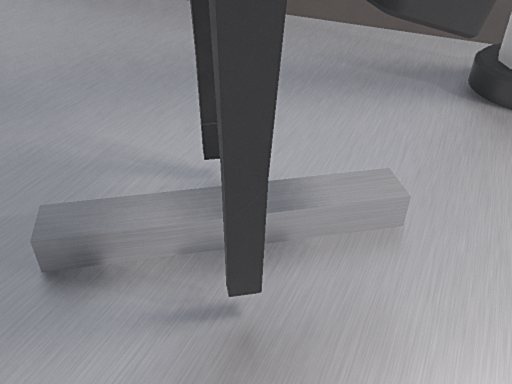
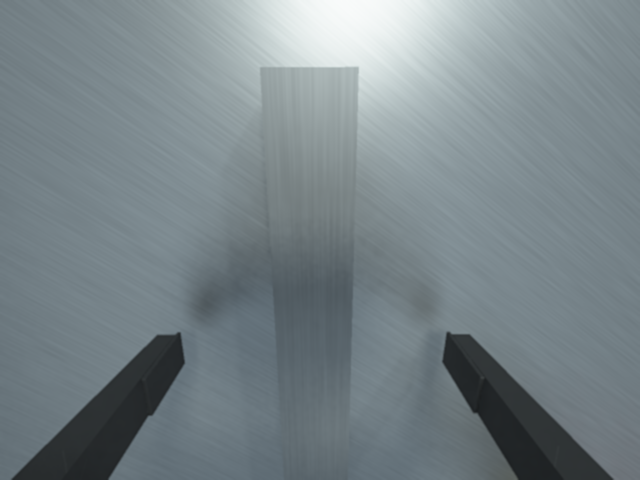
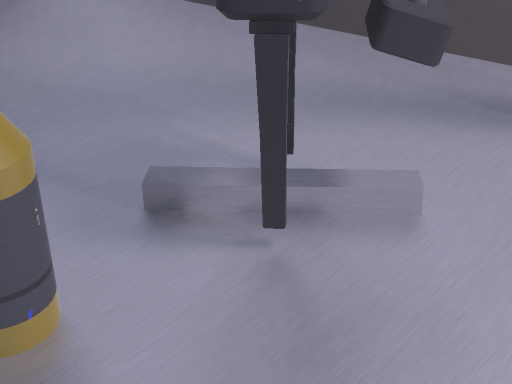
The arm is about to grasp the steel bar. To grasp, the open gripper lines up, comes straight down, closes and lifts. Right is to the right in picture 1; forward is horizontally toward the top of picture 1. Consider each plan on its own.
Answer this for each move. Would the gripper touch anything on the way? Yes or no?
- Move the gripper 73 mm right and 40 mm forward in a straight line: No
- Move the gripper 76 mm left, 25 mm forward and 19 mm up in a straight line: No
